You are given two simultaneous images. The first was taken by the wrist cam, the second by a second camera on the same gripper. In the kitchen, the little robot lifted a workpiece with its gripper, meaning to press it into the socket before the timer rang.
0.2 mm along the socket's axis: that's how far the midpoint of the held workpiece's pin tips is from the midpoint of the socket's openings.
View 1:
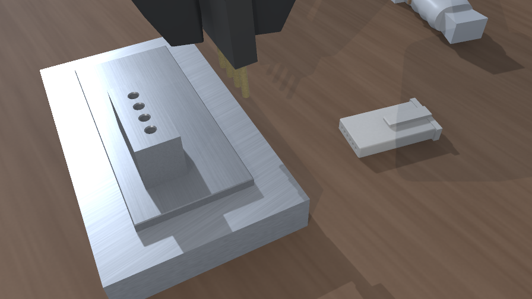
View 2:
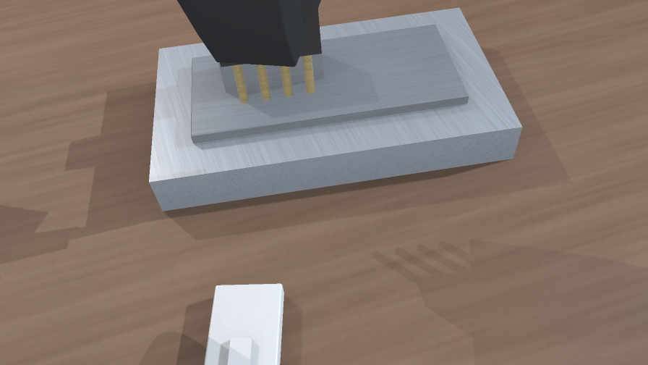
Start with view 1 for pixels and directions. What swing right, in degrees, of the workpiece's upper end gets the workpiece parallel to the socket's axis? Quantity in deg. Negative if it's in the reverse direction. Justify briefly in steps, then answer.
Tip at [234, 80]
20 mm back along its center line: [224, 15]
If it were straight, that would be at [229, 14]
The difference has a component of 4.7 px left
At about 4.06 px/mm, that's 4.7 / 4.06 = 1.2 mm
Its upper end leans asin(1.2 / 20) = 3° that way, so its tip points right
Answer: 3
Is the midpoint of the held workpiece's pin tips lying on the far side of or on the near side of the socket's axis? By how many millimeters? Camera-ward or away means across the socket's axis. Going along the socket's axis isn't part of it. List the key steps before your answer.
View 1: tip at [234, 80], socket at [141, 111]
View 2: tip at [277, 95], socket at [266, 29]
Let g be the gap along the axis, d the offset away from view 1's camera, and s the offset to the right in view 1
s ≈ 25.5 mm
In view 1 it looks 2.7 mm out along the axis: 0.78 g + 0.62 d - 0.08 s = 2.7
In view 2 it looks 0.1 mm across the axis (right is positive): 0.96 d - 0.27 s = 0.1
Solving: g = 0.3 mm, d = 7.3 mm
Answer: 7.3 mm to the far side
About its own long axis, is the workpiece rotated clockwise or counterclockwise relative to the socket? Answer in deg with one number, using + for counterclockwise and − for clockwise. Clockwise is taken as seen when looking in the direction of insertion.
0
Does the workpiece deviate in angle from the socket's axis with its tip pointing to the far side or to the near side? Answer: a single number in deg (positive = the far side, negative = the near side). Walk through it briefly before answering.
If it were straight, the workpiece would be seen about 53° from end-on
It's seen about 52° from end-on
Its upper end leans 53 - 52 = 1° to the near side, so its tip points to the far side
Answer: 1
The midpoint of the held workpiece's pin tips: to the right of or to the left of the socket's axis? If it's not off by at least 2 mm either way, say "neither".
Right
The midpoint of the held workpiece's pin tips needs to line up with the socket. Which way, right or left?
Left
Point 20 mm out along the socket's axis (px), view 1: [123, 45]
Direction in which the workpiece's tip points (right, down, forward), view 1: [0.07, 0.69, 0.72]
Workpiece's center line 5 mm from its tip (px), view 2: [274, 77]
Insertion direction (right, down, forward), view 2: [0.06, 0.64, 0.76]
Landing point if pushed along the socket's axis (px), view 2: [277, 96]
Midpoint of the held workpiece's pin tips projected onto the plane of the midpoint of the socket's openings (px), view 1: [234, 80]
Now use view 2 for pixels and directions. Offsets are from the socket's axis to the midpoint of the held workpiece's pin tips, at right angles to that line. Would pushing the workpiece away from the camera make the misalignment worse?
No
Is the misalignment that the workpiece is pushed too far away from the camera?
No
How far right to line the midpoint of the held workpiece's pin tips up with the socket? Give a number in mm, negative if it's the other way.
-0.1
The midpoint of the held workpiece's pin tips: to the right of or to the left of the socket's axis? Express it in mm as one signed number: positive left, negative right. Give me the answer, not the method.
-0.1
